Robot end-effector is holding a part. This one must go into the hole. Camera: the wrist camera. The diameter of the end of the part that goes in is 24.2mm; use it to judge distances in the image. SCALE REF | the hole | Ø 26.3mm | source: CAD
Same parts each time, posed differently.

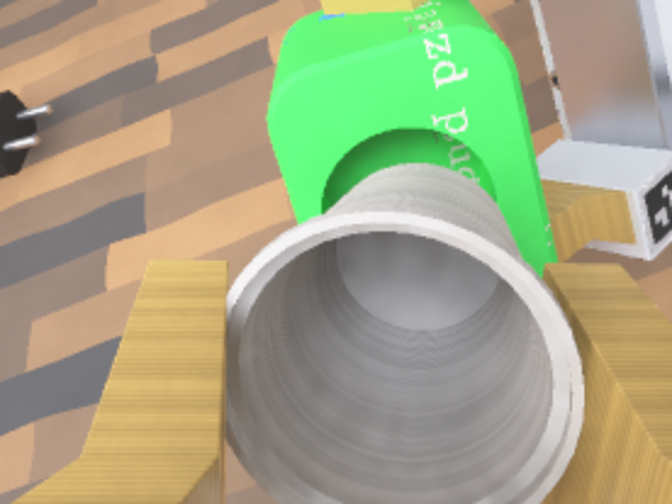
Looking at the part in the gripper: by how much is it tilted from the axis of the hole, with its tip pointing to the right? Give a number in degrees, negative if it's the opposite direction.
8
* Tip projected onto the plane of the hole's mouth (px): (408, 204)

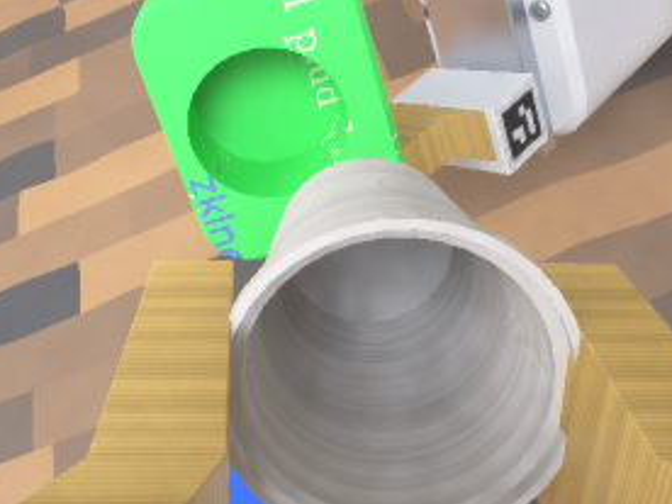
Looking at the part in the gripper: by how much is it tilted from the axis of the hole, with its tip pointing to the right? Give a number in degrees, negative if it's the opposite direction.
2
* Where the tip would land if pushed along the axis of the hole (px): (345, 152)

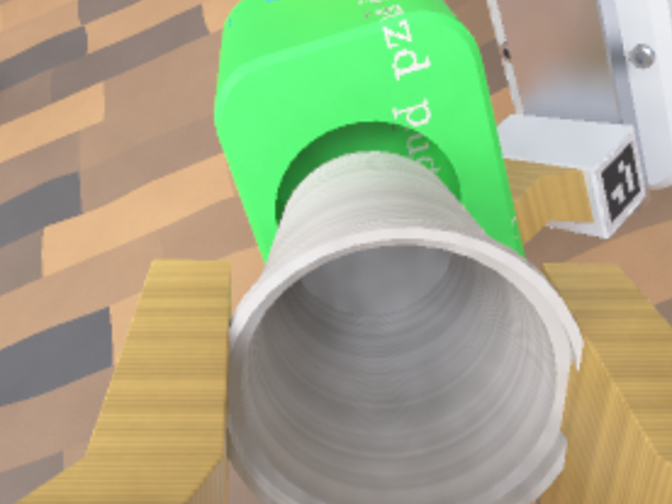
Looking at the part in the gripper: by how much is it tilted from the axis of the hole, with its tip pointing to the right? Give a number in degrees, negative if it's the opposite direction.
2
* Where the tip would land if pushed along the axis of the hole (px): (364, 212)
